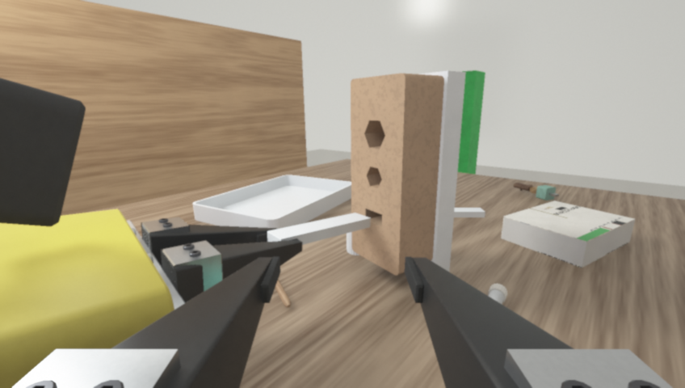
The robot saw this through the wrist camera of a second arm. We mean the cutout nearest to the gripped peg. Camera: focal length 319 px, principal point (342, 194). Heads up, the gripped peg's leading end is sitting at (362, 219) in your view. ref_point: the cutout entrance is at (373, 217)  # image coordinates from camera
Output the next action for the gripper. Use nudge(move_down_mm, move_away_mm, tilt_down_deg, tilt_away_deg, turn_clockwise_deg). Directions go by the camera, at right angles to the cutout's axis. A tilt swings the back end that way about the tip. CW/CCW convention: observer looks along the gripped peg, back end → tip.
nudge(0.4, -8.3, 2, 6, 0)
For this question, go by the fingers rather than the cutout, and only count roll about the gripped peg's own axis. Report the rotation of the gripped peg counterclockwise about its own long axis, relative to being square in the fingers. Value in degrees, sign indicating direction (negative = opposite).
0
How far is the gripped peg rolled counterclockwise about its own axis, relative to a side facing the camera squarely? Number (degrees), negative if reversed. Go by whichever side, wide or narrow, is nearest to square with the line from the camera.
-24
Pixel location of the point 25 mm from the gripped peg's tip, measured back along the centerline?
(334, 226)
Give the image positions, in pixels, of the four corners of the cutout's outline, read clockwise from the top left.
(365, 208), (382, 214), (382, 227), (365, 220)
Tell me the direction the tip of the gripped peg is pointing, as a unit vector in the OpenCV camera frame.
[0.75, -0.12, 0.65]
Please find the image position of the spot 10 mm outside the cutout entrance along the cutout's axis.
(361, 220)
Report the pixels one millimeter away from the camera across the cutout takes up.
1.0
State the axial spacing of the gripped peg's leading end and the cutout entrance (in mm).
2.7
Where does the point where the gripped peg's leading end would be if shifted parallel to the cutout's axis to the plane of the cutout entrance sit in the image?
(366, 218)
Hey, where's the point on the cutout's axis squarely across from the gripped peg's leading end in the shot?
(370, 218)
